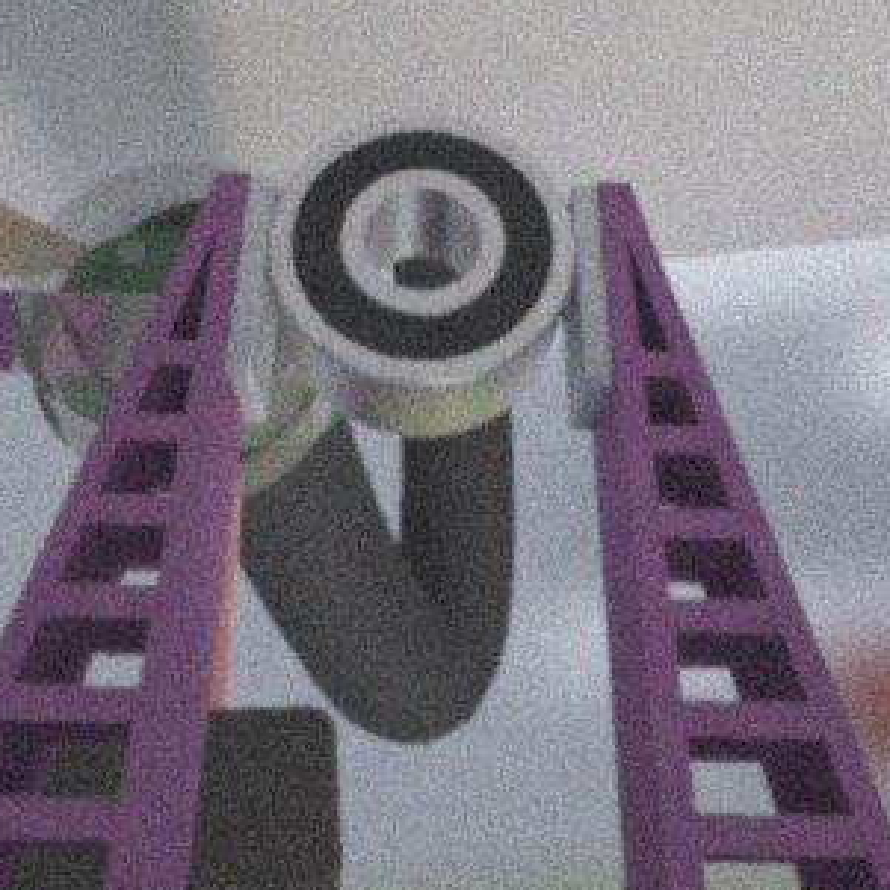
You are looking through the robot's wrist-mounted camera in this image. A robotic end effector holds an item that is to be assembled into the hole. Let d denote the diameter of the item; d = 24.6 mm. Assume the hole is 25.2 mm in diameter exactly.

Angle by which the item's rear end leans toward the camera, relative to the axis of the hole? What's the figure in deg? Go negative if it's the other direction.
2

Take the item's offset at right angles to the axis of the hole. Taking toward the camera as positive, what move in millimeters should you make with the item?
-23.1 mm

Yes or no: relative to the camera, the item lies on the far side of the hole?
No
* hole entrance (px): (166, 284)
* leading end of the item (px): (419, 302)
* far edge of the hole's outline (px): (153, 199)
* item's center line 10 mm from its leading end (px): (422, 248)
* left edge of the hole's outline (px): (58, 308)
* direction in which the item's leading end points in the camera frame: [-0.02, 0.52, 0.85]
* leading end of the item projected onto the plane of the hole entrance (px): (416, 412)
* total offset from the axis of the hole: 33.7 mm
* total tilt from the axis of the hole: 2°
